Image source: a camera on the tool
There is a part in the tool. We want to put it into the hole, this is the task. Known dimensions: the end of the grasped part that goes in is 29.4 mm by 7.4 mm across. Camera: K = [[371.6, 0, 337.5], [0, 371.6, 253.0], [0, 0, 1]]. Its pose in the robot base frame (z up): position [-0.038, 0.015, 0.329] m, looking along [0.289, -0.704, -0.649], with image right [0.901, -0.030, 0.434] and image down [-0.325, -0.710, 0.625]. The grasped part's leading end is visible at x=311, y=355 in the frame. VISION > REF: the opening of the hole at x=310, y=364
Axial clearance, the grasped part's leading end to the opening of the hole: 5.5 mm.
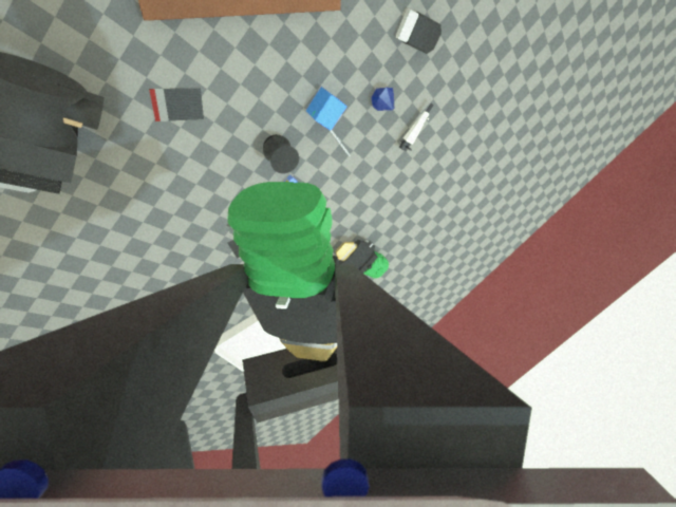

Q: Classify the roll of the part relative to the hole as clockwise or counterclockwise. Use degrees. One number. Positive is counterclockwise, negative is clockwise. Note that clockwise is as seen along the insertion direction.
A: -28.2

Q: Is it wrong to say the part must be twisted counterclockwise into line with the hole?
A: No

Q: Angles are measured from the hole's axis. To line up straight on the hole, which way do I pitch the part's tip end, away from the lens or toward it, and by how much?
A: Away from the lens, 12.7°

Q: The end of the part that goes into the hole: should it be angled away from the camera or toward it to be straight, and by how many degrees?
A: Away from the camera, 12.7°

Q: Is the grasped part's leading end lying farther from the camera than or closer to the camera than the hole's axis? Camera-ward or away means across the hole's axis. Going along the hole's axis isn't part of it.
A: farther

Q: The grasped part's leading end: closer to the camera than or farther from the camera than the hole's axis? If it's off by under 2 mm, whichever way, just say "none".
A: farther

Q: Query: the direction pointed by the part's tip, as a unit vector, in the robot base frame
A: [0.02, -0.99, 0.11]

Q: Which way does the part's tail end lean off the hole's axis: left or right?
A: left

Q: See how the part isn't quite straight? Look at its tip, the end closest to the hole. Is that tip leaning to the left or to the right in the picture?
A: Right

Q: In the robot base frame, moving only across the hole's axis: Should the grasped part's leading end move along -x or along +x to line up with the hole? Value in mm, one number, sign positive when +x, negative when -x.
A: -1.7

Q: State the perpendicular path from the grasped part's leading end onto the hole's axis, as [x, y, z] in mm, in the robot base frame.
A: [-1.7, -0.3, 2.1]

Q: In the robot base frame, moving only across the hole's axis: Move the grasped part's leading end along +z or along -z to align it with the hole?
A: +z

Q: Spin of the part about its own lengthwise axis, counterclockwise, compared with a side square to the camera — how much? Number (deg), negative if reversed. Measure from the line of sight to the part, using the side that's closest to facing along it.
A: -26.3

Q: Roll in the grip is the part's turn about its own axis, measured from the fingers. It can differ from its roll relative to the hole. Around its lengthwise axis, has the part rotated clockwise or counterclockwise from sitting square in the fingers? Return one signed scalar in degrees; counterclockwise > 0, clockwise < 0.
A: -12.9

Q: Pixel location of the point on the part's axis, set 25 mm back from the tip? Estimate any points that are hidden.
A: x=304, y=323

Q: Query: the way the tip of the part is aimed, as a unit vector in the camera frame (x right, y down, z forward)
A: [0.09, 0.77, 0.63]

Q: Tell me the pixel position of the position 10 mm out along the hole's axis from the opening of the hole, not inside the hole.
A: x=309, y=357

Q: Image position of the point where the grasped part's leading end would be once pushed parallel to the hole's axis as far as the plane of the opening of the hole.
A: x=311, y=359
